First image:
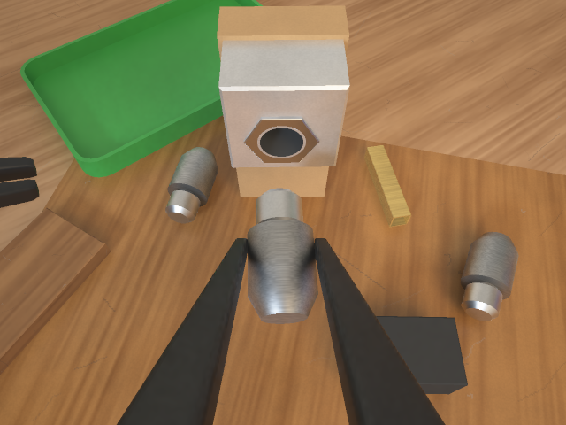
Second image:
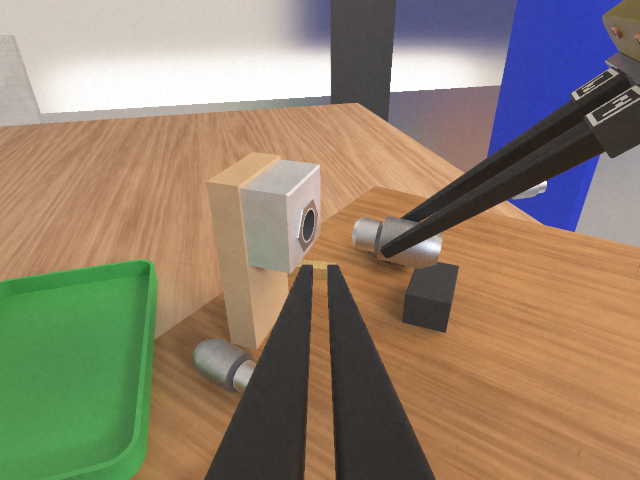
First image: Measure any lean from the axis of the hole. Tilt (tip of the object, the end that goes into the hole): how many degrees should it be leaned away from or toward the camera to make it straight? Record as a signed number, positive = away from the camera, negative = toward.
5°
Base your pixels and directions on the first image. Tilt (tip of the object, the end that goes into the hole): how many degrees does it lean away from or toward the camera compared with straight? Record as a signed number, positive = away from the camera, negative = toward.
-5°
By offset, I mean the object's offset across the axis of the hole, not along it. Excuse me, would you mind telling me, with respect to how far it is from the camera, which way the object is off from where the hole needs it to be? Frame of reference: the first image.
Too near the camera
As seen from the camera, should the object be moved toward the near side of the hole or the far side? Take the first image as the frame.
far
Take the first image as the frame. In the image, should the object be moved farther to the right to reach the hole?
Yes
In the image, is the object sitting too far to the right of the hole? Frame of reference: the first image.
No
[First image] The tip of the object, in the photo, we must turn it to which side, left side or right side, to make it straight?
right
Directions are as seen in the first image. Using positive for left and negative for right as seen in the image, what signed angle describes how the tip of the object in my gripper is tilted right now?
2°
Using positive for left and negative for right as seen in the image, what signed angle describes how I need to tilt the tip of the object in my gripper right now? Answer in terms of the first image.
-2°
